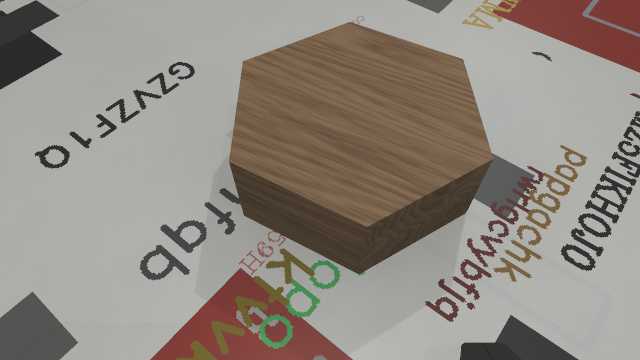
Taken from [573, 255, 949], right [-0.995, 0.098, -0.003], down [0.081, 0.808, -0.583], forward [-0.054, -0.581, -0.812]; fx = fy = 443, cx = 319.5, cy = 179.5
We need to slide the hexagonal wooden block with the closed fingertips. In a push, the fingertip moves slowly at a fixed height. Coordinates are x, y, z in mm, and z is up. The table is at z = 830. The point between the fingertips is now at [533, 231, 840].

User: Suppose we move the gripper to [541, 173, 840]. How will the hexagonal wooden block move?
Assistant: It slides, and turns counterclockwise by about 10° (seen from above).

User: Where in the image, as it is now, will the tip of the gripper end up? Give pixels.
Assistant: [398, 163]

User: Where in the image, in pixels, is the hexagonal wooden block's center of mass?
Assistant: [354, 137]
